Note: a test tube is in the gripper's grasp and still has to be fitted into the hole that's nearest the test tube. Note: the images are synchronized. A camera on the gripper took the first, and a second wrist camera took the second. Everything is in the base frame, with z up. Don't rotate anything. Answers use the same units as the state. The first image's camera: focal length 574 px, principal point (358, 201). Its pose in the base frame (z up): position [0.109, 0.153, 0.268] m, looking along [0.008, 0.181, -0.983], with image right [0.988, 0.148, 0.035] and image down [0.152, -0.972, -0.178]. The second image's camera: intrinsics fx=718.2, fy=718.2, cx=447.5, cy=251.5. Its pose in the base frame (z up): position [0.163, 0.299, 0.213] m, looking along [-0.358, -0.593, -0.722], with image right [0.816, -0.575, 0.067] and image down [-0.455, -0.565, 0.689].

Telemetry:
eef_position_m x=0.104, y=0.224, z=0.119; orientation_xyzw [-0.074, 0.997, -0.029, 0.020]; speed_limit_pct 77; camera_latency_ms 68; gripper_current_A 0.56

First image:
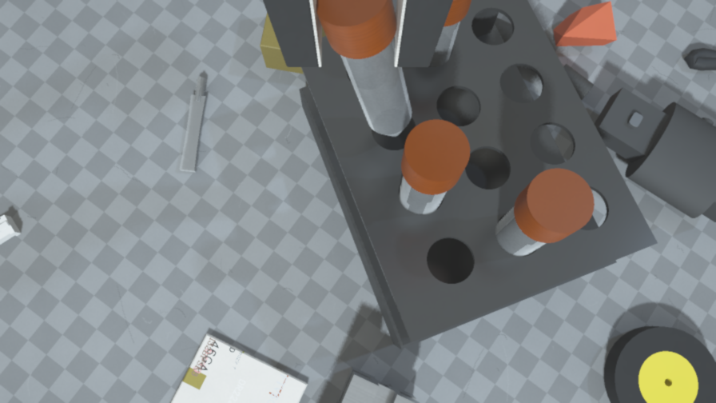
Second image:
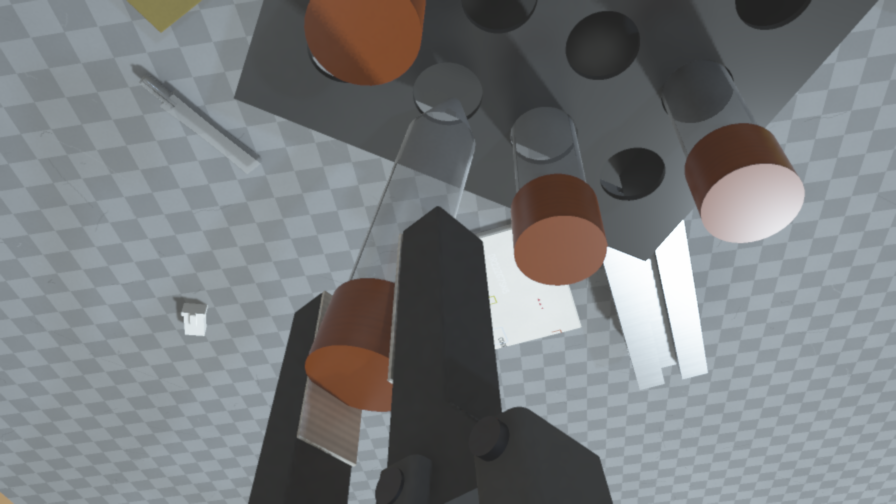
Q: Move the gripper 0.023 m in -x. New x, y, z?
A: x=0.081, y=0.224, z=0.119
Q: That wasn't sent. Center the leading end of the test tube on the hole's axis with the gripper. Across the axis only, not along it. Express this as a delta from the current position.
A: x=0.000, y=0.002, z=0.000
